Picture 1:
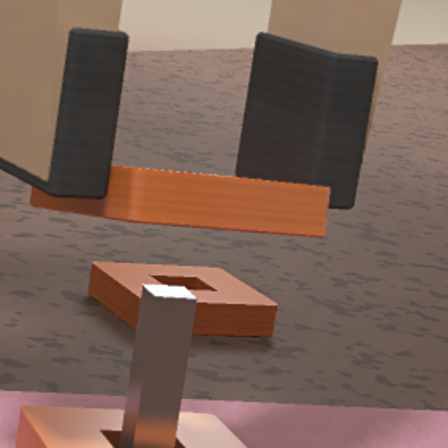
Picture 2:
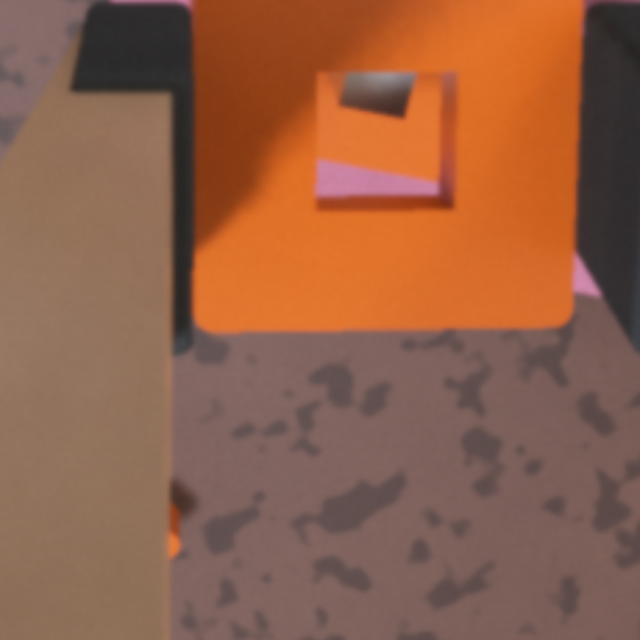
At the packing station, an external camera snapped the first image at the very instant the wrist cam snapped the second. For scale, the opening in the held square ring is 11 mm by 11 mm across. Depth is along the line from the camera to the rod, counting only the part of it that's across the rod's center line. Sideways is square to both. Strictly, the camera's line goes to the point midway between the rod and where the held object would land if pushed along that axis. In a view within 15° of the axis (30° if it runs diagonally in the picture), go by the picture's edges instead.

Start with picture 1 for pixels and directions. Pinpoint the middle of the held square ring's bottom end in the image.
(174, 221)
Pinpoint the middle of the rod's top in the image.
(169, 291)
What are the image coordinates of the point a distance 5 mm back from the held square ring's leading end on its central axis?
(178, 185)
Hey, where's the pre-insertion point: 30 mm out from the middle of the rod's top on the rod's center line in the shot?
(202, 76)
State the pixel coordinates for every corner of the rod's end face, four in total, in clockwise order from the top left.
(142, 284), (183, 287), (197, 298), (155, 295)
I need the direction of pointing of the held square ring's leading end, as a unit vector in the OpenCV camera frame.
[-0.10, 0.99, 0.04]
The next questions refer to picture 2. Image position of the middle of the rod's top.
(379, 81)
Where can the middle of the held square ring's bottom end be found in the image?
(373, 129)
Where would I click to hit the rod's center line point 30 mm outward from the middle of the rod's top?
(427, 198)
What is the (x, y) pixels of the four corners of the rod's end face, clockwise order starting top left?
(354, 41), (421, 55), (404, 119), (338, 106)
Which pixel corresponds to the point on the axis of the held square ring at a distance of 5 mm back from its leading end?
(383, 138)
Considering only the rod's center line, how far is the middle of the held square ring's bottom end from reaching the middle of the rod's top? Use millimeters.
10.1 mm
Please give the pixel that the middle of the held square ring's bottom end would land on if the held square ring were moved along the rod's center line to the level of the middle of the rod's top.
(360, 94)
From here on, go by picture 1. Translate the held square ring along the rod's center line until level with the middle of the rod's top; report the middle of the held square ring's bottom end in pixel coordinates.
(163, 293)
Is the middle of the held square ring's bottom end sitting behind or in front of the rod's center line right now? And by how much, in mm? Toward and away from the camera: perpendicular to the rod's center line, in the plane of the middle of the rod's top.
In front, 1.9 mm
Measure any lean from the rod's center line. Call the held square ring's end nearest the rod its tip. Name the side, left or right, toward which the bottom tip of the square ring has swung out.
right
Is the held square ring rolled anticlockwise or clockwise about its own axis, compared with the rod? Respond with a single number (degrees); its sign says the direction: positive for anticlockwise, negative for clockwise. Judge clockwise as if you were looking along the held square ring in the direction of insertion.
+11.6
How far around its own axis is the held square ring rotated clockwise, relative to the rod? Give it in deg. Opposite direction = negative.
-11.6
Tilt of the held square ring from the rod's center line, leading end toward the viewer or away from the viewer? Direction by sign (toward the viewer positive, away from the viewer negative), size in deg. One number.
+9.2
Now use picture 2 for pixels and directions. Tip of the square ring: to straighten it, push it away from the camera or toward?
Toward
